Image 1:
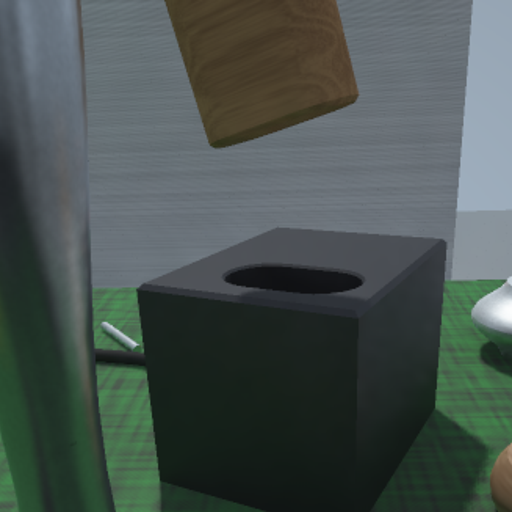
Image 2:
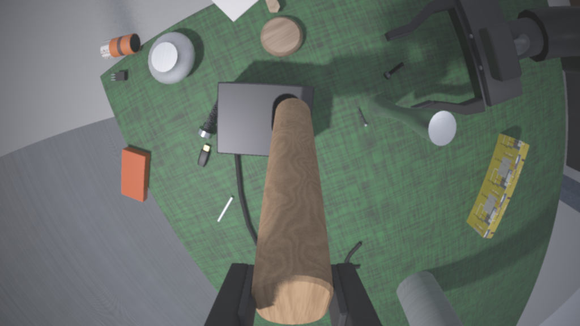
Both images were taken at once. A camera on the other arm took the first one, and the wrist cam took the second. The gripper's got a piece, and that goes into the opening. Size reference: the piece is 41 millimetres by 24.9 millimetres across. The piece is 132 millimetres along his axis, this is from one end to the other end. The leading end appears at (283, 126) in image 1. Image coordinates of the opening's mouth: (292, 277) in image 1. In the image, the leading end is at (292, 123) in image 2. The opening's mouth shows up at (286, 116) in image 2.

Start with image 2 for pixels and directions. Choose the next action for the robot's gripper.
Tilt the piece's rear end 16 deg up in the image, pivoting on its leading end. Turn it 4 deg clockwise, as seen from its rear end. Move the piece 5.1 mm left and 0.6 mm down in the image. Then guide it straight in.
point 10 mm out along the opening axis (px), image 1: (291, 242)
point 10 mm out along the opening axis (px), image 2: (286, 118)
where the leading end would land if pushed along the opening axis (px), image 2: (292, 116)
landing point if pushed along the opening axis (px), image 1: (287, 282)
